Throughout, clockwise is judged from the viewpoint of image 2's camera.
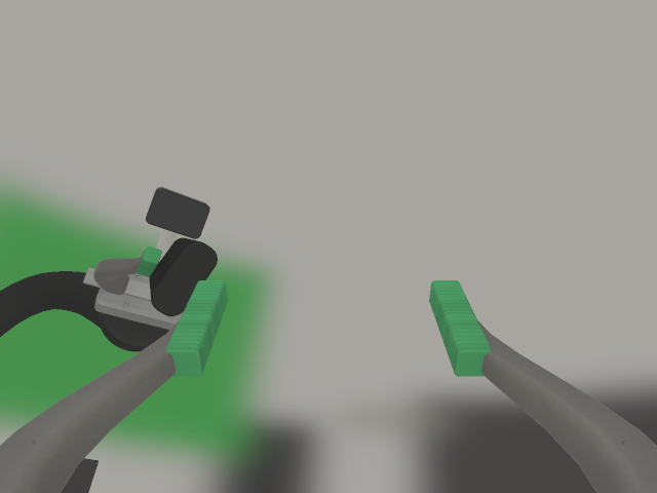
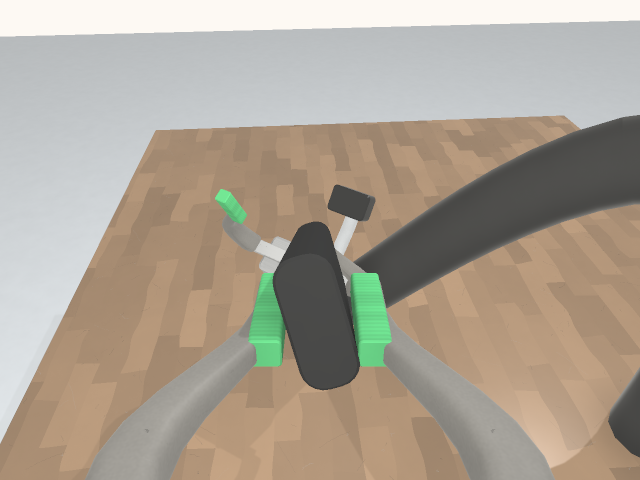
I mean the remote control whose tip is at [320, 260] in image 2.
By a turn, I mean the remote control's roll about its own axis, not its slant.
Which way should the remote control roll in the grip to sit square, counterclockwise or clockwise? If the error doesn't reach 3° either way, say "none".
Clockwise
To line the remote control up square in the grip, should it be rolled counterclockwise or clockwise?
Clockwise
